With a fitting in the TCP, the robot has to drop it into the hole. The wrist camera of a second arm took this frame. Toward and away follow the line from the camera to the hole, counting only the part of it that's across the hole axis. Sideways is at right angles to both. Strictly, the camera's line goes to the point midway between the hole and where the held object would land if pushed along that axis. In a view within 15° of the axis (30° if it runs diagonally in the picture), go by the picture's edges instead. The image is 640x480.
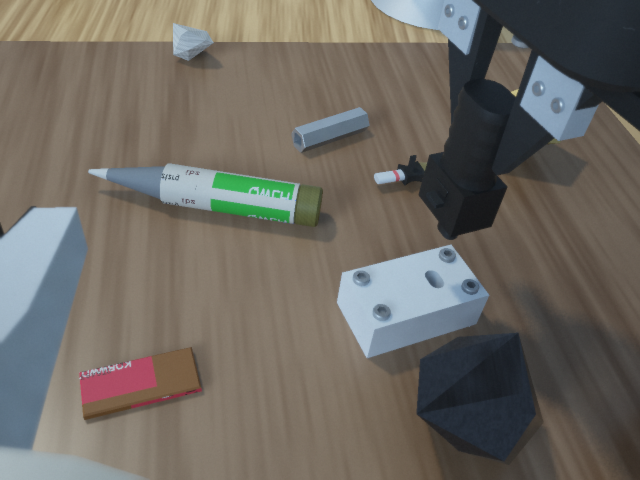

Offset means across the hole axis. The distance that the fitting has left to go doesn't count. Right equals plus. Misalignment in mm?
-1.2 mm

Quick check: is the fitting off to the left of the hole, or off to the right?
It's off to the left.

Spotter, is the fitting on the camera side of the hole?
No

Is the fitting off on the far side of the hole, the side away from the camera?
Yes
